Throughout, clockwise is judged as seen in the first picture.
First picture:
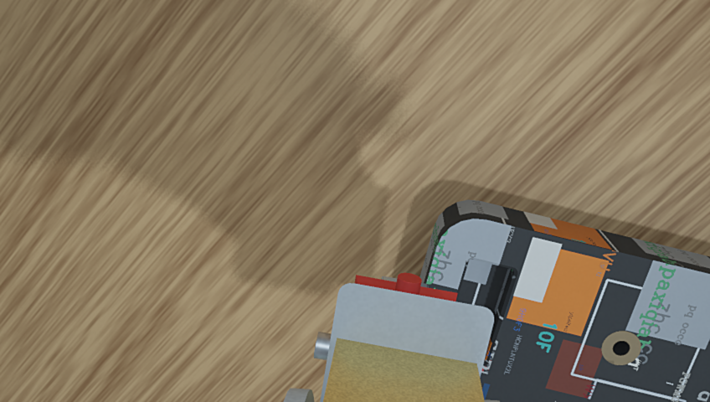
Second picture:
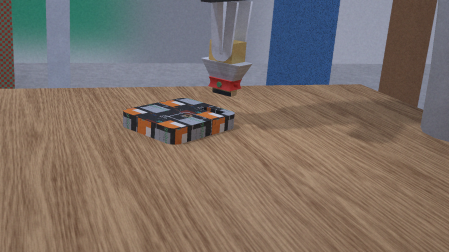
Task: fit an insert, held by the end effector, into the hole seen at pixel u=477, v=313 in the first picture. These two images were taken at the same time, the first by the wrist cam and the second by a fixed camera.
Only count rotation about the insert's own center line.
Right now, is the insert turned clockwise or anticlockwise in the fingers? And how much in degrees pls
8 degrees clockwise
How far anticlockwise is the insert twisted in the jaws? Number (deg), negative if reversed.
-8
